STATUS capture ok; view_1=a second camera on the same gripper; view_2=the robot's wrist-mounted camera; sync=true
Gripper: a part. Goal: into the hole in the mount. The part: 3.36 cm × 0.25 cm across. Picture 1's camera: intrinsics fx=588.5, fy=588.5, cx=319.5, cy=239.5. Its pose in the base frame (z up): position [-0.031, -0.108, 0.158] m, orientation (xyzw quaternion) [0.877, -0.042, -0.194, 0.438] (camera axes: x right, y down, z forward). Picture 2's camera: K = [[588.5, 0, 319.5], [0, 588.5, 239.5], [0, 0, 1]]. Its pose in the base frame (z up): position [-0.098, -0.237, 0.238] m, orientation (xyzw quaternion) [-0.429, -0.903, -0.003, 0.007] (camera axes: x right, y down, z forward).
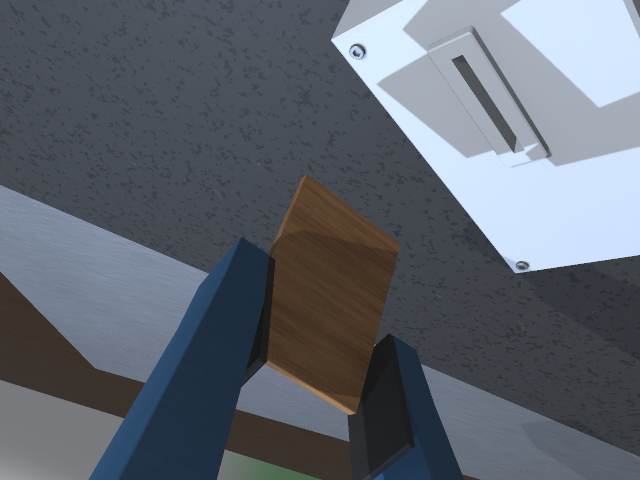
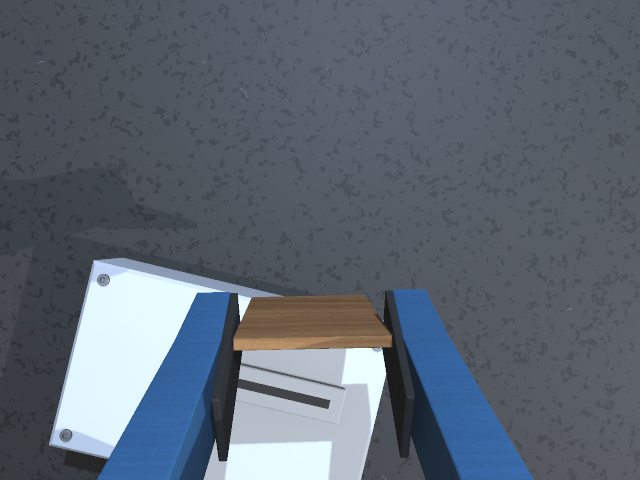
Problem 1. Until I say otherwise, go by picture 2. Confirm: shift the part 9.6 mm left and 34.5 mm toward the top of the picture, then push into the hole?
No. That move goes the wrong way. Tilt the part's tail end 4.3 degrees toward the top of the picture, pivoting on its tip. Twist it 14.3 degrees clockwise, as seen from its tail end. Move the part 9.6 mm left and 34.5 mm toward the bottom of the picture. Then push it straight in.
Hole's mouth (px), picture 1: (489, 107)
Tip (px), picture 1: (352, 211)
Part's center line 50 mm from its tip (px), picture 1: (297, 374)
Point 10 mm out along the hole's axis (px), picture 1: (483, 134)
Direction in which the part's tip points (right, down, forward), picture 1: [0.28, -0.75, 0.61]
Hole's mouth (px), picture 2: (280, 393)
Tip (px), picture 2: (308, 300)
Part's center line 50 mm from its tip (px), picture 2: (313, 341)
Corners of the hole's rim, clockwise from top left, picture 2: (233, 377), (330, 400), (328, 409), (231, 386)
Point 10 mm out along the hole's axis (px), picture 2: (279, 401)
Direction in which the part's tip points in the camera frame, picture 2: [-0.04, -0.07, 1.00]
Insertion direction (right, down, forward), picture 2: [-0.02, 0.00, 1.00]
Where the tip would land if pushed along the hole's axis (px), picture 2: (308, 292)
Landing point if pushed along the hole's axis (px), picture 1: (377, 143)
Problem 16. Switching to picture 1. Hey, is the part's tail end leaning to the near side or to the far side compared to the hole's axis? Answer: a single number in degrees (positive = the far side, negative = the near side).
-4.3
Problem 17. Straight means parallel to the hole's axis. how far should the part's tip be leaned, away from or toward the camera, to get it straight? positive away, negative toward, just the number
-4.3°
